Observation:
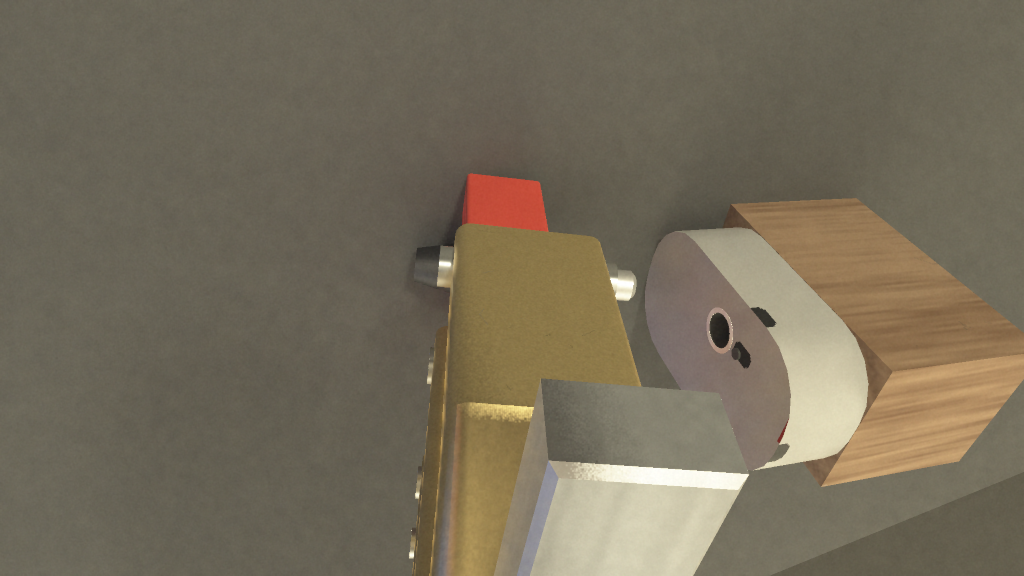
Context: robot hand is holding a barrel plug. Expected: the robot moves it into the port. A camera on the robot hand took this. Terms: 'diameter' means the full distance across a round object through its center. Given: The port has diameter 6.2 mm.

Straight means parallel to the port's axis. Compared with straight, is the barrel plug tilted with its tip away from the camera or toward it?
It's tilted with its tip toward the camera.
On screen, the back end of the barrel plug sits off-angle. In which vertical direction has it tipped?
Up
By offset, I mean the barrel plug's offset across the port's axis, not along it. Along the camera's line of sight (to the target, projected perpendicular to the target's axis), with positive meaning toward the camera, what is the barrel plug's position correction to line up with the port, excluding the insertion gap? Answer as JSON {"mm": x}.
{"mm": 8.8}
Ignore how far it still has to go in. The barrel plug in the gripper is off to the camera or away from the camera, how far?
Away from the camera, 8.8 mm.
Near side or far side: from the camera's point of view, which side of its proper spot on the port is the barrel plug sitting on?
Far side
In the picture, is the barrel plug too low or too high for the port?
It's too high in the picture.
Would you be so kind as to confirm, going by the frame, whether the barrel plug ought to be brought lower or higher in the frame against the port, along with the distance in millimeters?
Lower, 9.1 mm
